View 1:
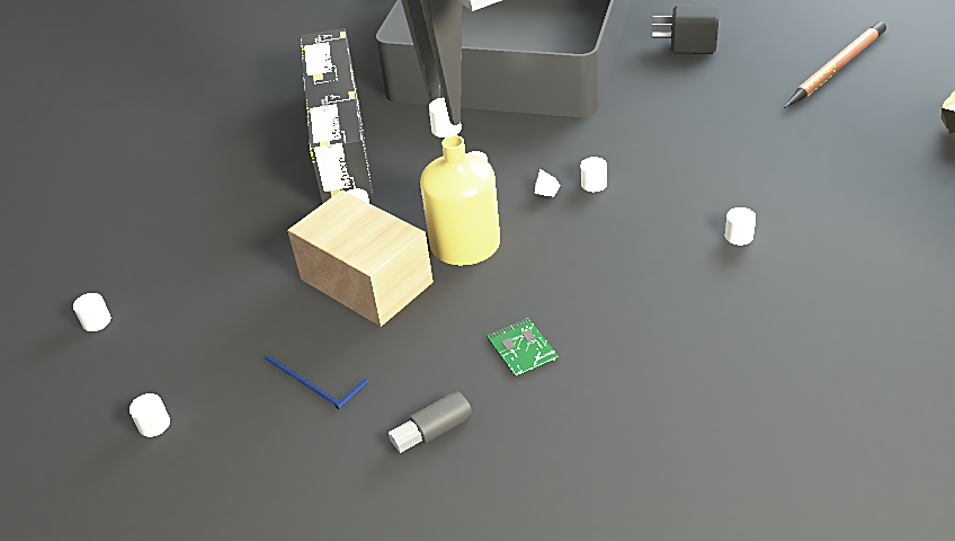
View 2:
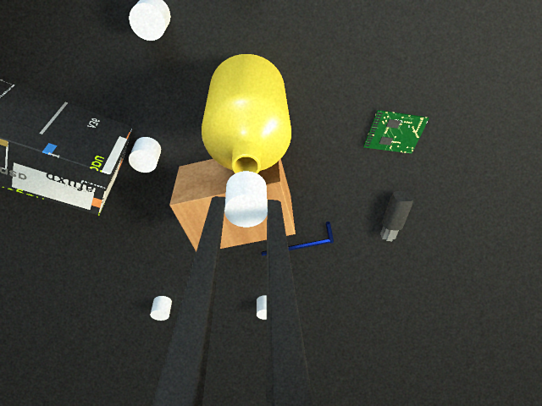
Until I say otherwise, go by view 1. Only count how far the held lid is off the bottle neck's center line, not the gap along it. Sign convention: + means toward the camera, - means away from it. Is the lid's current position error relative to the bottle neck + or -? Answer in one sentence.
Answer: The error is +.

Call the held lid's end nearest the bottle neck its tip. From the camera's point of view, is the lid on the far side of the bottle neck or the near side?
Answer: The near side

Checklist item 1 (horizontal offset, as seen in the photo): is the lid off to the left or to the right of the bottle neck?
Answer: Left
